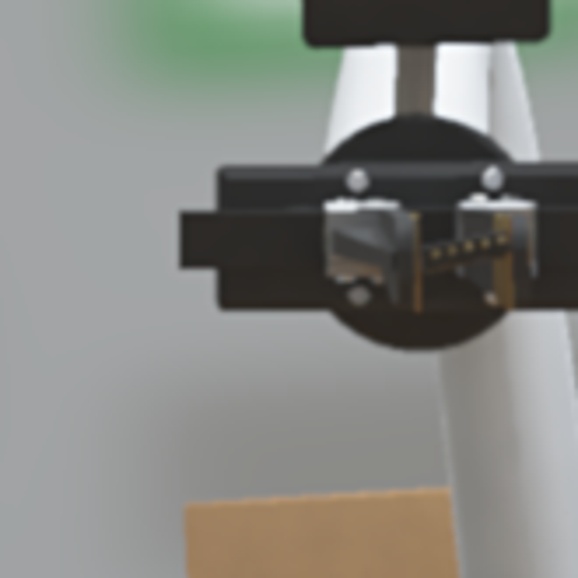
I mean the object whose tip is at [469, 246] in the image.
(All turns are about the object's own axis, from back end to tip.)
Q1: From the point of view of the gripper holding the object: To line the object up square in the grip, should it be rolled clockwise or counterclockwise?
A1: Counterclockwise
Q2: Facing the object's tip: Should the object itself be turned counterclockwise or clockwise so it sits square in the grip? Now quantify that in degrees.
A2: Clockwise, 11 degrees
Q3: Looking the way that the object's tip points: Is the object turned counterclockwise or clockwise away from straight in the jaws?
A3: Clockwise
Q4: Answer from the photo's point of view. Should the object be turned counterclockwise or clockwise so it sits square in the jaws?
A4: Clockwise
